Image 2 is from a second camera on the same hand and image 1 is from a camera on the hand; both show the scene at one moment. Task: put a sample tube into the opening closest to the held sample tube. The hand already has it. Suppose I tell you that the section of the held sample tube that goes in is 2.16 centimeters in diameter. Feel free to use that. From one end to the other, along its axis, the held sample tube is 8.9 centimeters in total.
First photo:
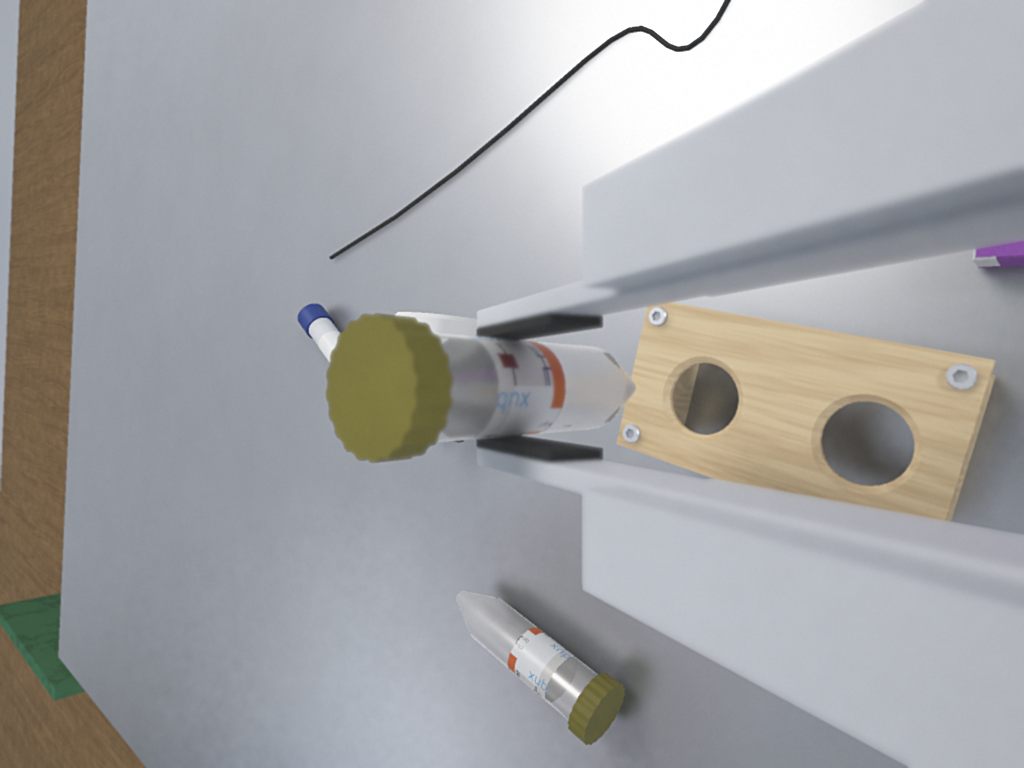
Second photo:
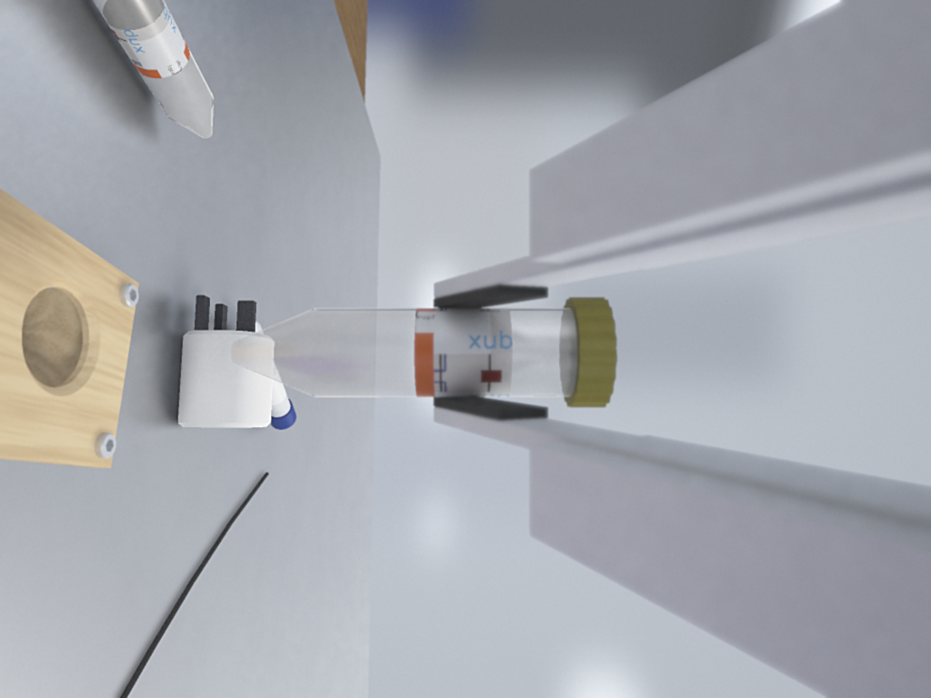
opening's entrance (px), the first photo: (701, 398)
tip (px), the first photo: (627, 387)
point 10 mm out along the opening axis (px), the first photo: (687, 398)
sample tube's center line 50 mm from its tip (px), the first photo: (511, 387)
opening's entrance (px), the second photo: (65, 337)
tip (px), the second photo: (235, 352)
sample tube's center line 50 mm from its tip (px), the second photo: (441, 352)
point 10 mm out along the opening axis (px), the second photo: (108, 337)
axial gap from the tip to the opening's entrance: 38.0 mm
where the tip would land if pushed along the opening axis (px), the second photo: (77, 351)
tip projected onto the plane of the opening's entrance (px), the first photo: (688, 388)
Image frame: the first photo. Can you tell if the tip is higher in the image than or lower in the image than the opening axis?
higher
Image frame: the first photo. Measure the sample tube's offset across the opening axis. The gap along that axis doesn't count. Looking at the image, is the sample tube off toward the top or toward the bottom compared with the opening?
It's off toward the top of the image.
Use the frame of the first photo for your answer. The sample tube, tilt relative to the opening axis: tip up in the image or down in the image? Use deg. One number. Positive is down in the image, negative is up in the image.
-1
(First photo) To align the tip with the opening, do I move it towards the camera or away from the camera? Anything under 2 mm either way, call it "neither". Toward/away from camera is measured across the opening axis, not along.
towards
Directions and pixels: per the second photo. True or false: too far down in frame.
True
